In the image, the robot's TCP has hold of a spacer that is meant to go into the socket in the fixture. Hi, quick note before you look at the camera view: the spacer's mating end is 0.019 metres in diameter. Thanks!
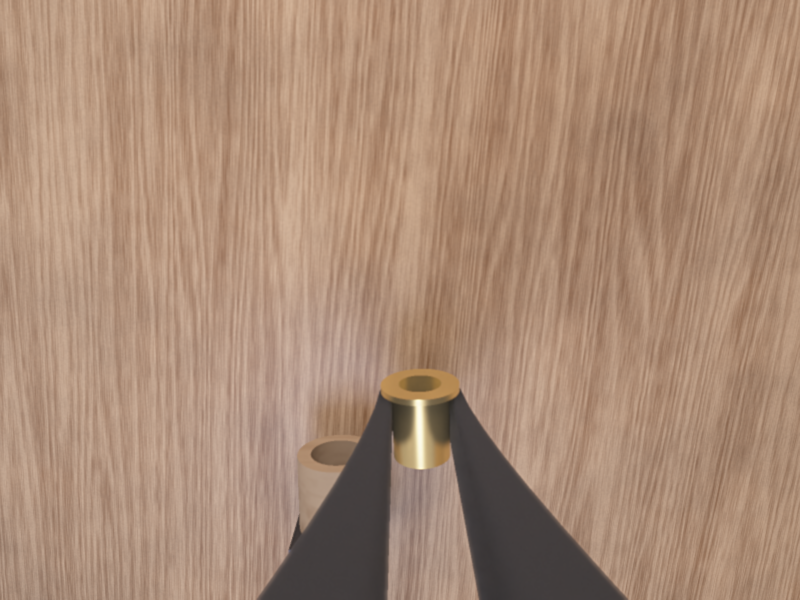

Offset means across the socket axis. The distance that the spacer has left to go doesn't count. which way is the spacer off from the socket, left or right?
right
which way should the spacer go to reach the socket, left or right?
left
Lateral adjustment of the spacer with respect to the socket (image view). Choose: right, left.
Left
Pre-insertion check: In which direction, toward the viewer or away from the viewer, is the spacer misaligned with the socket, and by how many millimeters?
Toward the viewer, 9 mm
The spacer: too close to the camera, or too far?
Too close
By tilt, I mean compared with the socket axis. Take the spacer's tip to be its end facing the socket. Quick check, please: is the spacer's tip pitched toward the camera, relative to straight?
No
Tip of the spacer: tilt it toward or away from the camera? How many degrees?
Toward, 3°
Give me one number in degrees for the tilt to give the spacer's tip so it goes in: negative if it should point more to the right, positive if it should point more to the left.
+2°
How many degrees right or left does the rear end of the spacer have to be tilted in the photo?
2° right.
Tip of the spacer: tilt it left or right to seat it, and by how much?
Left by 2°
